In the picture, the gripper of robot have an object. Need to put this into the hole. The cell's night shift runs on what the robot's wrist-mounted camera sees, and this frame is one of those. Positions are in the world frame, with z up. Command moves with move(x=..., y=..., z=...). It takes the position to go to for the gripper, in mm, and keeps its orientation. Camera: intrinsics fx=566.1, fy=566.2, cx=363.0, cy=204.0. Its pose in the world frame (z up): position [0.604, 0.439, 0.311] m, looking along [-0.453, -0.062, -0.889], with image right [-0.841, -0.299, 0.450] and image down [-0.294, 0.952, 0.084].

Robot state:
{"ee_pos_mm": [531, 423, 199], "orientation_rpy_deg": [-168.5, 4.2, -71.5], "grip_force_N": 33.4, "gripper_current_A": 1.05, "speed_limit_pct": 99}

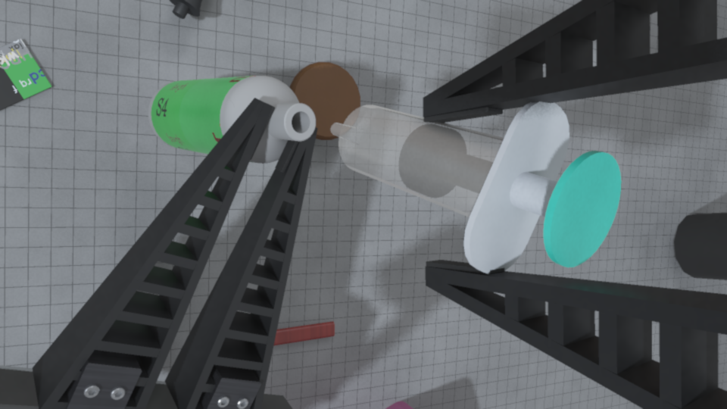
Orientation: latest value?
[-168.5, 4.2, -71.5]
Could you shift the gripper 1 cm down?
move(x=531, y=423, z=189)
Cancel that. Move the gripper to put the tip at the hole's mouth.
move(x=535, y=422, z=180)
